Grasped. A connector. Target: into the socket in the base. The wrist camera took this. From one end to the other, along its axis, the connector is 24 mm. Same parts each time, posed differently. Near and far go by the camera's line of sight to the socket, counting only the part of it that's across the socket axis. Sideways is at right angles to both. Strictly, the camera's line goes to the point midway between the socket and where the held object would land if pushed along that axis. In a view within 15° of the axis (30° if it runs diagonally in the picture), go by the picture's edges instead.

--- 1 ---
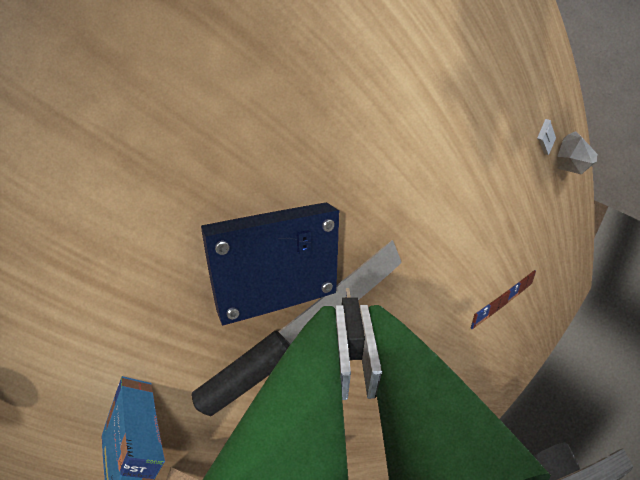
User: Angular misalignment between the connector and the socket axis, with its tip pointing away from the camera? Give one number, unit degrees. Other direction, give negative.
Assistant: 18
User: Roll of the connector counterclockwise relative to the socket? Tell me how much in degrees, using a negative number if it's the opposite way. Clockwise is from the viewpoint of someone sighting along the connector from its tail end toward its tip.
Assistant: 0
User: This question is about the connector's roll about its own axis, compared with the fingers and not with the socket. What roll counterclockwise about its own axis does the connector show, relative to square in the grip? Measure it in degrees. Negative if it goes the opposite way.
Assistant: 0
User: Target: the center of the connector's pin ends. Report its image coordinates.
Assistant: (347, 293)
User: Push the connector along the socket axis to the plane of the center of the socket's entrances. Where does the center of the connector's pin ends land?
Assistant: (297, 244)
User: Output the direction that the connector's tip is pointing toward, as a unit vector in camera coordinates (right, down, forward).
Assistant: [0.00, -0.44, 0.90]

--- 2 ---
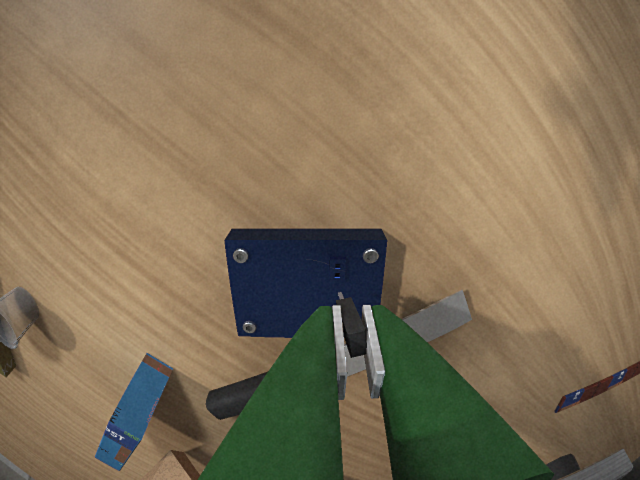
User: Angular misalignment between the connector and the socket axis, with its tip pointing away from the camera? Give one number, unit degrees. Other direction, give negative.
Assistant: 4
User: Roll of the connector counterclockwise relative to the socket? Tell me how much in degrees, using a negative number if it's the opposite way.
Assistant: 9
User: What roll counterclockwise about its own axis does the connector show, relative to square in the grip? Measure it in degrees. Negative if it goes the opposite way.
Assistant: 9
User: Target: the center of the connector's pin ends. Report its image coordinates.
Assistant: (340, 298)
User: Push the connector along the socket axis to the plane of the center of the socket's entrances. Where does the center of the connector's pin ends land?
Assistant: (338, 279)
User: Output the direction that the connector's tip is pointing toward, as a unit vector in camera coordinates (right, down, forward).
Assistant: [-0.11, -0.31, 0.95]

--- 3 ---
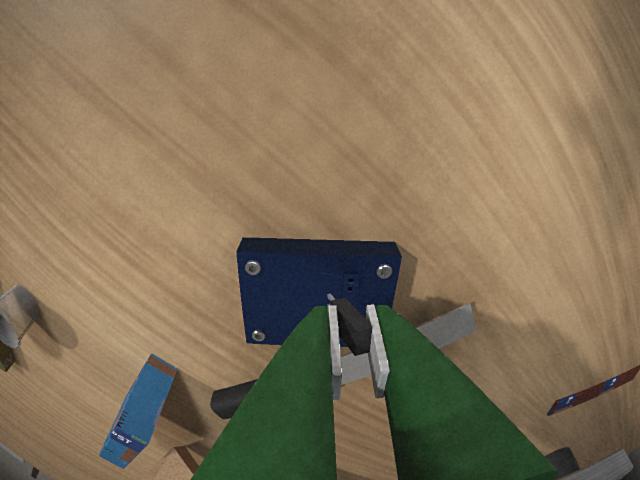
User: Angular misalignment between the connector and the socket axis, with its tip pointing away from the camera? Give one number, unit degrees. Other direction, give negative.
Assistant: 7
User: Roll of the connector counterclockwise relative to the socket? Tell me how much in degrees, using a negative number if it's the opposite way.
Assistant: 2
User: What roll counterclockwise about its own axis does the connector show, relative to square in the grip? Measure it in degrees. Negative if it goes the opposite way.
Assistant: 2
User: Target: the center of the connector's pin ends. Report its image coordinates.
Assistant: (328, 300)
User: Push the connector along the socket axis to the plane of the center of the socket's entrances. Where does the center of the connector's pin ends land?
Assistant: (327, 282)
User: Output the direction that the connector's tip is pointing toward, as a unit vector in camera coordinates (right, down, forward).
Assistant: [-0.32, -0.27, 0.91]
